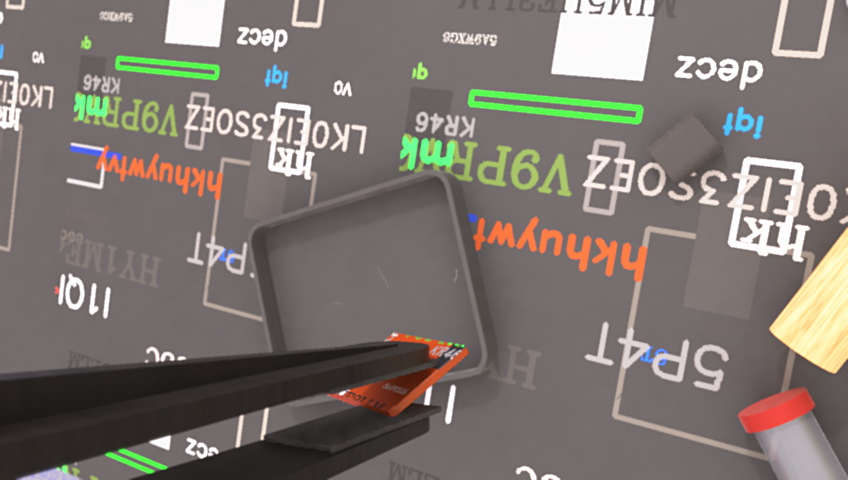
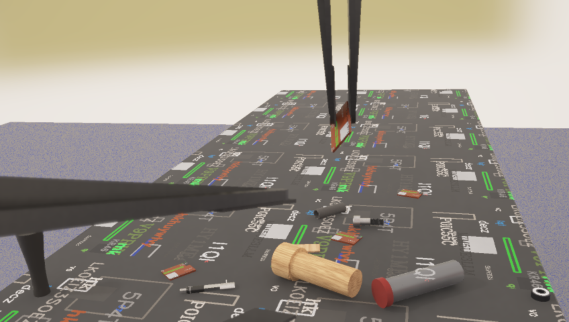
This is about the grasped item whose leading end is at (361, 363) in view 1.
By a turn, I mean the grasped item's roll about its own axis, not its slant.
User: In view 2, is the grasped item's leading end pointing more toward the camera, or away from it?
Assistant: toward
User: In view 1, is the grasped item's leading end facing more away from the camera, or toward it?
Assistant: away
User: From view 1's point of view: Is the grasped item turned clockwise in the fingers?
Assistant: no
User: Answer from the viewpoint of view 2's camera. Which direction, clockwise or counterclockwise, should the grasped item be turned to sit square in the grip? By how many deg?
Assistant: 31.7° counterclockwise
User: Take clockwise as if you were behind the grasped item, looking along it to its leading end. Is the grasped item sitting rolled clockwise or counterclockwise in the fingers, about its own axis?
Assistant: counterclockwise
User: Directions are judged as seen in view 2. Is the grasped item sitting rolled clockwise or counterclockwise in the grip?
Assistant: clockwise
